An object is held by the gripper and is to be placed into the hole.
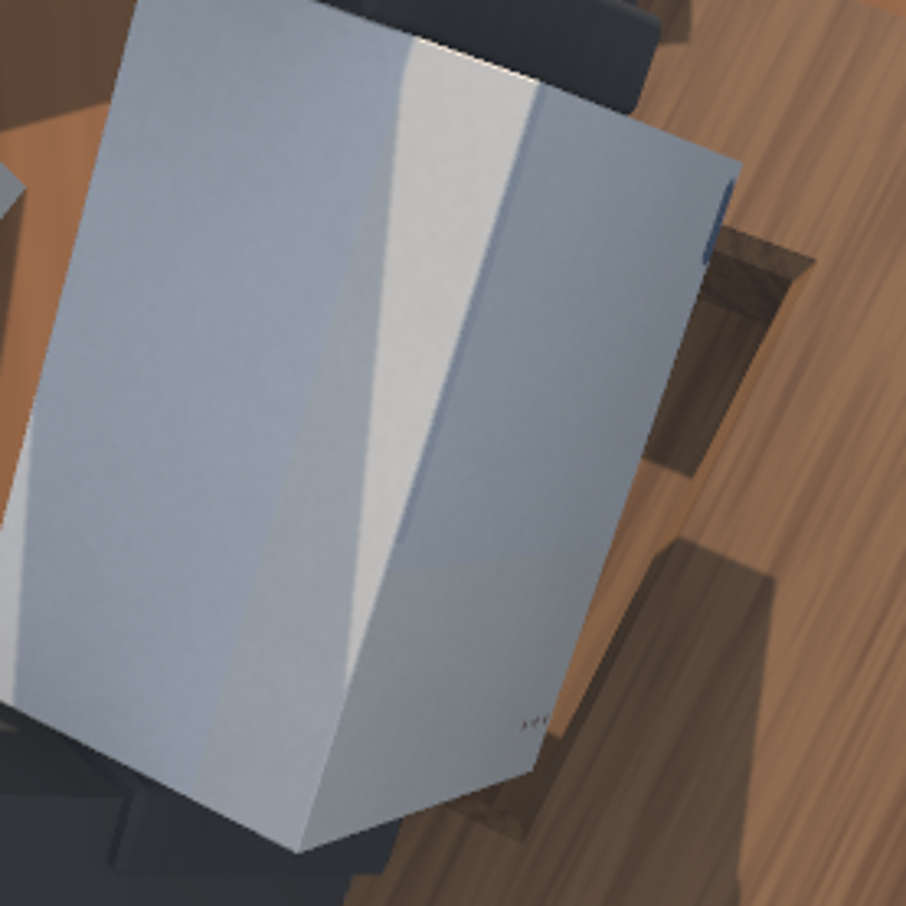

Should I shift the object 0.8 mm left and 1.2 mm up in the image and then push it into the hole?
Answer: No. That move goes the wrong way. Swing the object's back end 10° right and 20° up in the image, pivoting on its leading end. Shift the object 0.8 mm left and 1.2 mm down in the image. Then guide it straight in.
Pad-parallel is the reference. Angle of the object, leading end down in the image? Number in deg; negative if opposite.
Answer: 0
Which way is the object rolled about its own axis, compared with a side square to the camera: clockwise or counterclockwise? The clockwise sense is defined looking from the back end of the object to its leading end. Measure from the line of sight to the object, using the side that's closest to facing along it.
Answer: clockwise
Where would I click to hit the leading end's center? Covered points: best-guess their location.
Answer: (480, 415)
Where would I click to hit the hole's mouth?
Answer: (504, 474)
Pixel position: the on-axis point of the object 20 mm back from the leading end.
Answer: (333, 410)
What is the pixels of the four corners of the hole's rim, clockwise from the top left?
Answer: (495, 159), (790, 271), (514, 816), (222, 674)
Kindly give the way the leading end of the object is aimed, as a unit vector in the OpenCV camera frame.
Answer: [0.36, -0.14, 0.92]
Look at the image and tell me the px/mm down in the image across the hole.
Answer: 12.6
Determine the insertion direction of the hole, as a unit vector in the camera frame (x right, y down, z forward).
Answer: [0.20, 0.22, 0.96]
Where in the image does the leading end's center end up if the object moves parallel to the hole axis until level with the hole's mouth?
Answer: (515, 458)
